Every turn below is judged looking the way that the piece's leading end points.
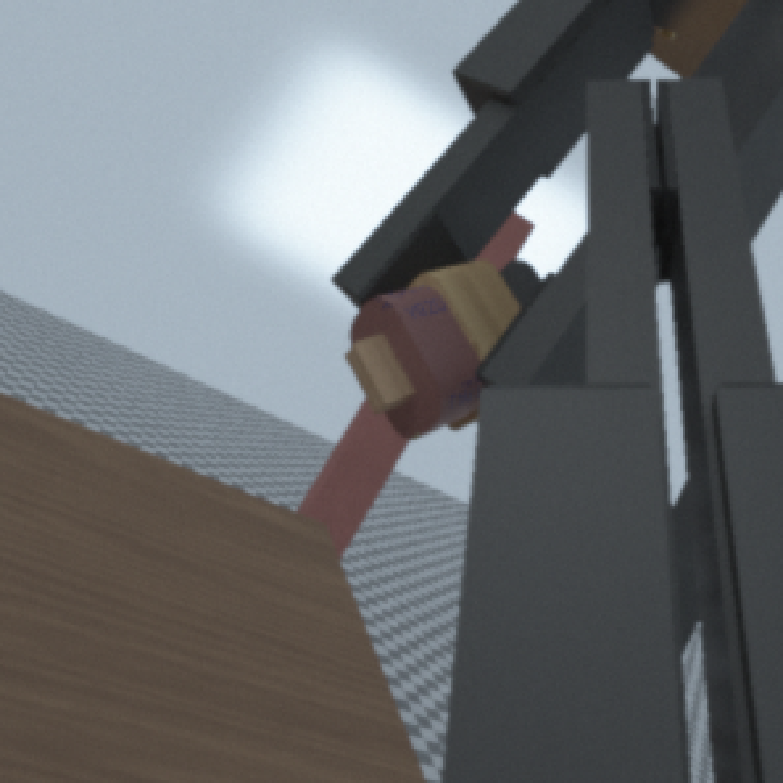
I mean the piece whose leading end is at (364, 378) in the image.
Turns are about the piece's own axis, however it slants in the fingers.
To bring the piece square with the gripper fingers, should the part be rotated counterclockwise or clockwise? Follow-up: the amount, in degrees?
clockwise, 32 degrees
